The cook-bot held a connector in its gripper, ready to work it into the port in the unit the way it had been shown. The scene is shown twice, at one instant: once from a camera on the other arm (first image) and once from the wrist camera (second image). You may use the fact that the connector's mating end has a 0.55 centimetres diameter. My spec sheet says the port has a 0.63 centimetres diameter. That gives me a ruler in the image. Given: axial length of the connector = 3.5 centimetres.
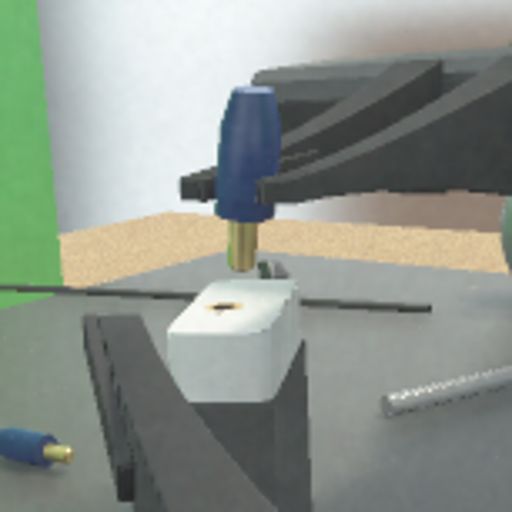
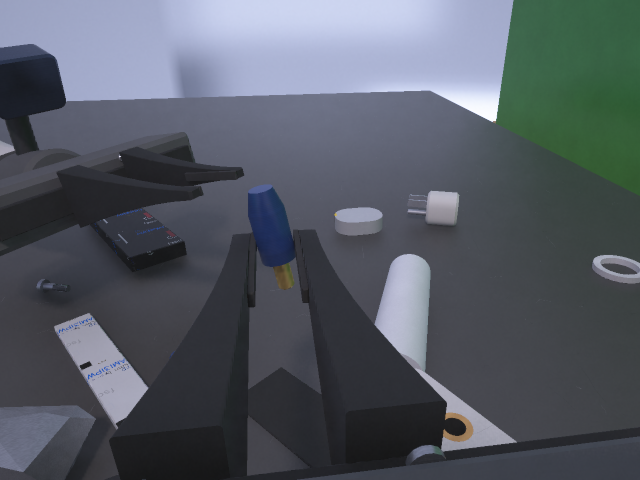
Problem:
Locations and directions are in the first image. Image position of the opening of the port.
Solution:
(223, 307)
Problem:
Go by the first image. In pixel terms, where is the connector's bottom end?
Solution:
(241, 268)
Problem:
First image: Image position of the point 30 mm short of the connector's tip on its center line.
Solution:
(251, 114)
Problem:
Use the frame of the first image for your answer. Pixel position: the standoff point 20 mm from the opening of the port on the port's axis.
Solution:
(219, 228)
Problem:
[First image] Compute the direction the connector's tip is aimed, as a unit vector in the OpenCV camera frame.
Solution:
[-0.03, 0.92, 0.40]
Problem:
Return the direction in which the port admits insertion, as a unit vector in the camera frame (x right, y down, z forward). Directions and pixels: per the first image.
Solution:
[0.08, 0.96, 0.26]
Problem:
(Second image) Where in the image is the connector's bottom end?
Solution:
(287, 286)
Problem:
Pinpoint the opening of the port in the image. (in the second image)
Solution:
(454, 426)
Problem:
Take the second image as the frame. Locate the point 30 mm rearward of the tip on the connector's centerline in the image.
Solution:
(264, 203)
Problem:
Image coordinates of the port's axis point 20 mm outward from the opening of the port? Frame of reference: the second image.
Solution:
(462, 370)
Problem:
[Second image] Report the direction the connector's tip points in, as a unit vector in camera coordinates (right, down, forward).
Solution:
[0.19, 0.88, 0.43]
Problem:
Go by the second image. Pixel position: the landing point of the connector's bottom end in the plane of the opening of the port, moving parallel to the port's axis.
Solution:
(290, 338)
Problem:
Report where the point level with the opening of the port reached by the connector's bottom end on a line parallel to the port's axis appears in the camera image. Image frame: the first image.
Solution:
(246, 375)
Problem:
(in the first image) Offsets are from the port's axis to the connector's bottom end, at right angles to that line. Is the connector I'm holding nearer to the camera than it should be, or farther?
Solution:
It's nearer than it should be.
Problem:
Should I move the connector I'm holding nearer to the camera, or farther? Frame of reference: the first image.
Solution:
I should move it farther.
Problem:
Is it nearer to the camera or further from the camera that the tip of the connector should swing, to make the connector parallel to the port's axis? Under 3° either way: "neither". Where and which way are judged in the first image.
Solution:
Nearer
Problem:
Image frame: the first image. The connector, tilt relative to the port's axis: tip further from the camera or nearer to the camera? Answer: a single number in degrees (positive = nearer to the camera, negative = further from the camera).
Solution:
-8
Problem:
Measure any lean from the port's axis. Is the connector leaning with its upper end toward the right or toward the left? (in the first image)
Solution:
Its upper end is leaning toward the right.
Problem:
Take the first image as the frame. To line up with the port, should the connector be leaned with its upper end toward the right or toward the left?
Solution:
Its upper end should be leaned toward the left.
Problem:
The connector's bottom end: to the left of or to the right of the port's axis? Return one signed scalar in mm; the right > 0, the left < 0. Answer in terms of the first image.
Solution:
4.2
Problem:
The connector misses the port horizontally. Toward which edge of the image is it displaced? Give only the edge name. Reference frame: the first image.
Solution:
right
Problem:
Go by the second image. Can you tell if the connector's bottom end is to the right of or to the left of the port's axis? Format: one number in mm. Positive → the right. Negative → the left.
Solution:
-51.1
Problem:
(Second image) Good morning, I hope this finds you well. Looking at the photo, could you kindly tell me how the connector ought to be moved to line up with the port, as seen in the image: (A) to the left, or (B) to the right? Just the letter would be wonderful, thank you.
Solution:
B
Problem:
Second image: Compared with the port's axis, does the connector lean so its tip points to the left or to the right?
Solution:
Right
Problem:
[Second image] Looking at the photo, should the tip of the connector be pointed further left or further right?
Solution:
It should be pointed further left.
